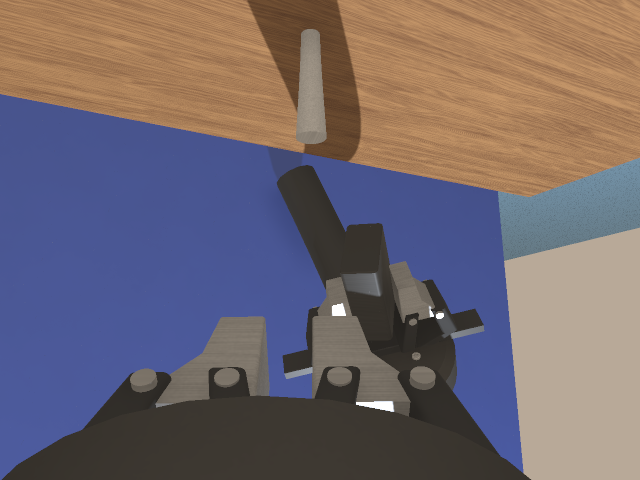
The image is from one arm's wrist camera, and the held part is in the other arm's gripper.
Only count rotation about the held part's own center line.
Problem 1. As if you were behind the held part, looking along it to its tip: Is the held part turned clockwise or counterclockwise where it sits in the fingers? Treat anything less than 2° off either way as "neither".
counterclockwise
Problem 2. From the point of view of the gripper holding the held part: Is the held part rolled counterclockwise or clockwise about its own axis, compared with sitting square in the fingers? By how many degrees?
18° counterclockwise
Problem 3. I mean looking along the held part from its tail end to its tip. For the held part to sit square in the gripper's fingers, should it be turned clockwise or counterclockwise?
clockwise
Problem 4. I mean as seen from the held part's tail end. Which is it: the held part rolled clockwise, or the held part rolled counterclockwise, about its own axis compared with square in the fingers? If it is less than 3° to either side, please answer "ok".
counterclockwise
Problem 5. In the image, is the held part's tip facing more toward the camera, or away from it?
toward
